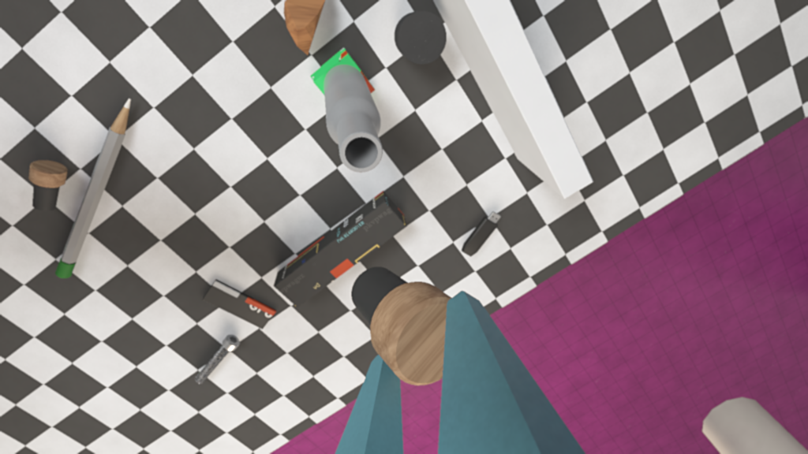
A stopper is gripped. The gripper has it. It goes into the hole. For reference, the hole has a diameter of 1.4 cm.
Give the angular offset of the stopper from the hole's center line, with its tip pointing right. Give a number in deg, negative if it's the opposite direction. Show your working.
Tip at (374, 290)
30 mm back along its center line: (434, 344)
If it were straight, that would be at (391, 382)
The difference has a component of 49.9 px right
At about 5.04 px/mm, that's 49.9 / 5.04 = 9.9 mm
Its back end leans asin(9.9 / 30) = 19° that way, so its tip points left
Answer: -19
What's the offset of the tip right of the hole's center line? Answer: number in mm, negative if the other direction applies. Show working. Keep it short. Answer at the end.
Tip at (374, 290), hole at (361, 152)
Gap along the axis ≈ 90.1 mm
Pushed straight in, it lands at (350, 161)
Its miss has a component of 12.1 px left
Scale that way ≈ 2.37 px/mm
Offset = 12.1 / 2.37 = 5.1 mm
Answer: -5.1
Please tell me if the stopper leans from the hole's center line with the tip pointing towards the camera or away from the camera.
Away
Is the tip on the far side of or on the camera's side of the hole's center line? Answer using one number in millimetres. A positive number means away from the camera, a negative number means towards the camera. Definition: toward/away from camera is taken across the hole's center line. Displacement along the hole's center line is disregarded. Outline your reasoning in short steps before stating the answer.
Tip at (374, 290), hole at (361, 152)
Gap along the axis ≈ 90.1 mm
Pushed straight in, it lands at (350, 161)
Its miss has a component of 6.0 px away from the camera
Scale that way ≈ 2.24 px/mm
Offset = 6.0 / 2.24 = 2.7 mm
Answer: 2.7
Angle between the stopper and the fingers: 36°
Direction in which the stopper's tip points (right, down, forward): [-0.46, -0.24, 0.86]
